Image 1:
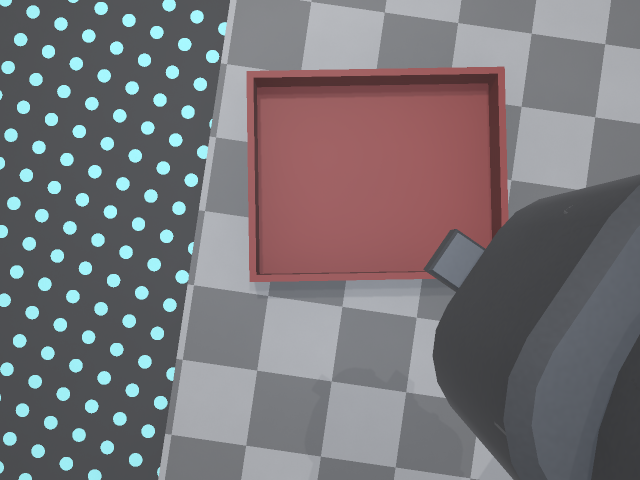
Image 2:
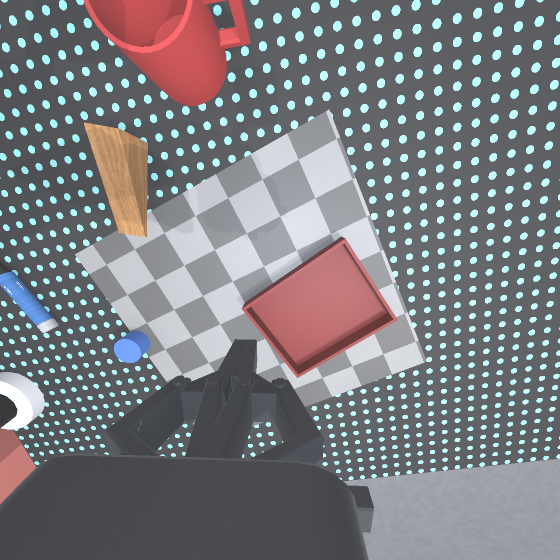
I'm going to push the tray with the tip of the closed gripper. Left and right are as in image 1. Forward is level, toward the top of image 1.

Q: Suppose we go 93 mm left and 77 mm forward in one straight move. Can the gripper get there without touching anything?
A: Yes.
